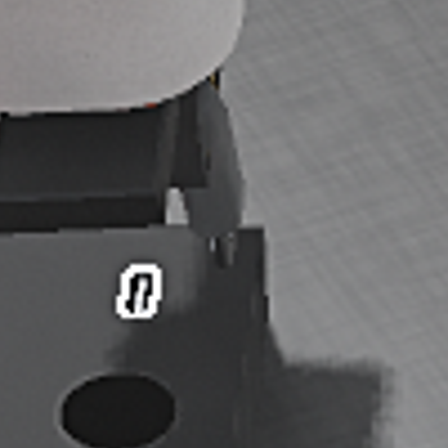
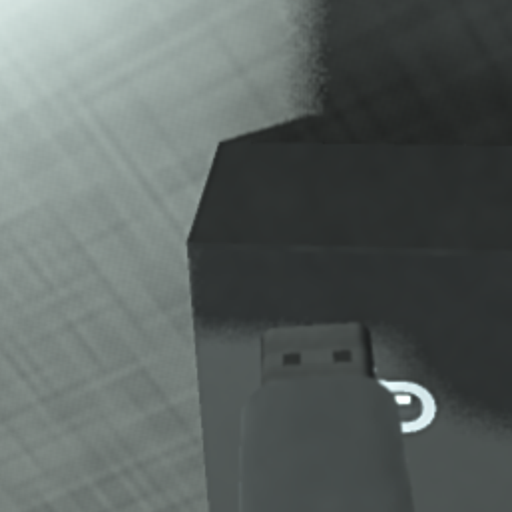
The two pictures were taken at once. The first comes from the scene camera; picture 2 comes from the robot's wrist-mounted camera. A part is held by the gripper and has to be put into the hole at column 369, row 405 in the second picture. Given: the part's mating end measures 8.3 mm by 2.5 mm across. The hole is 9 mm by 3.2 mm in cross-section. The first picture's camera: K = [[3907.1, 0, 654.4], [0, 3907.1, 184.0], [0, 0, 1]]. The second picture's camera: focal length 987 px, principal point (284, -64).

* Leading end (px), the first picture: (225, 246)
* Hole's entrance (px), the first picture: (139, 292)
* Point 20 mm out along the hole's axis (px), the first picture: (131, 175)
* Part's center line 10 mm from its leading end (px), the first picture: (213, 194)
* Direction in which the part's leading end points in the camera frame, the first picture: [0.07, 0.70, 0.71]
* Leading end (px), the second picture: (315, 335)
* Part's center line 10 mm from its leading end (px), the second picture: (322, 451)
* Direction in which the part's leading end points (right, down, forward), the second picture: [-0.02, -0.40, 0.92]
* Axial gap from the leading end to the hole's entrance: 5.2 mm
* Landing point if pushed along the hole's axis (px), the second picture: (320, 291)
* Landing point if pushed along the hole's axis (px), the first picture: (227, 276)

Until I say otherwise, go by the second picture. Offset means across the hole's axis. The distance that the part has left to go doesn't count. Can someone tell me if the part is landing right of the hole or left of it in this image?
It's landing left of it.

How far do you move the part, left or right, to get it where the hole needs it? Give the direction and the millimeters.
4.6 mm right

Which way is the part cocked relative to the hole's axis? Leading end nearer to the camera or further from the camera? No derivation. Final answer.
Nearer

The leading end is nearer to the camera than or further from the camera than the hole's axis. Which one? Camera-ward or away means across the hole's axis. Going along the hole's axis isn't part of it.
Nearer

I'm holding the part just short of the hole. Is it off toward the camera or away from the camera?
It's off toward the camera.

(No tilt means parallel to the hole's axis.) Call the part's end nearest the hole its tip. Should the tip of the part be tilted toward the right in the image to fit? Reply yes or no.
yes

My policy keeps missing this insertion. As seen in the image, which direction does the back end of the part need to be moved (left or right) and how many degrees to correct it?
Left, 7 degrees
